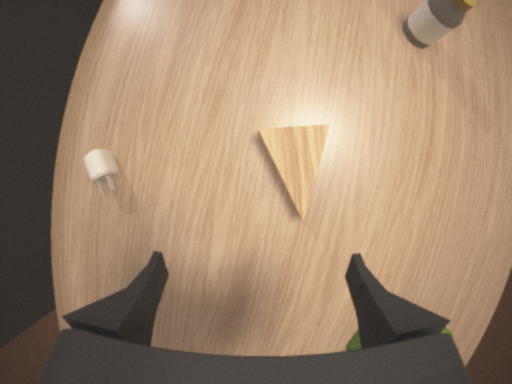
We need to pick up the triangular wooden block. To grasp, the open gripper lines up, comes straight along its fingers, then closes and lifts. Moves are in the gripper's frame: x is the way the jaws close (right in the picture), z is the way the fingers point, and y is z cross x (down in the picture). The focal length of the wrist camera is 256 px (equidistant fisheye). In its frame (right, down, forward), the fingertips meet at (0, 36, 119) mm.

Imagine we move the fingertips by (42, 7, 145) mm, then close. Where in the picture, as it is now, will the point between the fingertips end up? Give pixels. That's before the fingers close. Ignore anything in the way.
(300, 161)

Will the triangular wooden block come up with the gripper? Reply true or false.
true
